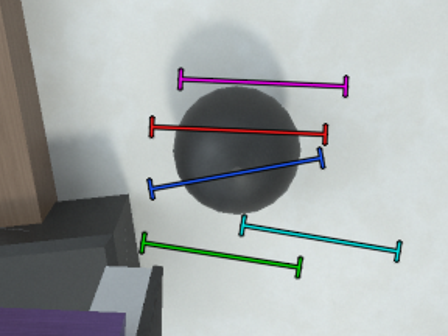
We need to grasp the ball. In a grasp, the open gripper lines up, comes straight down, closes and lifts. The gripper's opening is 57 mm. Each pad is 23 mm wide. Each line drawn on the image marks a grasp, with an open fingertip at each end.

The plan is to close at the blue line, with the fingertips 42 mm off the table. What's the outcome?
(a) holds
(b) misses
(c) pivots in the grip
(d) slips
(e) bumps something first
d
